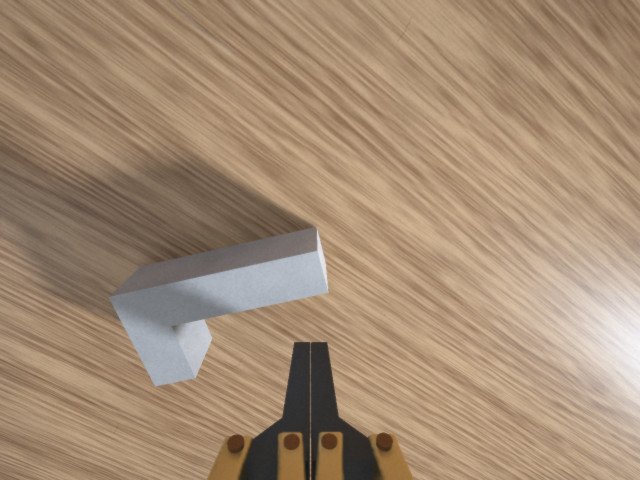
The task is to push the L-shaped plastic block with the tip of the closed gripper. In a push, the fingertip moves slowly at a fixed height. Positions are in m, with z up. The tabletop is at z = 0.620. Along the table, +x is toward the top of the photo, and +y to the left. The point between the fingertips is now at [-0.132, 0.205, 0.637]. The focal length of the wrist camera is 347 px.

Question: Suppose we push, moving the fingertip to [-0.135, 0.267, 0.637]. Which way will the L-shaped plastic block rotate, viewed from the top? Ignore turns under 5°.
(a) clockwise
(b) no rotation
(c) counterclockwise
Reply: a

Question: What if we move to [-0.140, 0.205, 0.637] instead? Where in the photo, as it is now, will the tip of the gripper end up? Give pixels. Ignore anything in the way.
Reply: [310, 372]

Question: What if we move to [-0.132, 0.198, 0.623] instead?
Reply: [327, 335]

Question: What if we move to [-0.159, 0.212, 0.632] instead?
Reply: [296, 397]

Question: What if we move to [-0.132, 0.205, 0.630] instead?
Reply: [310, 345]
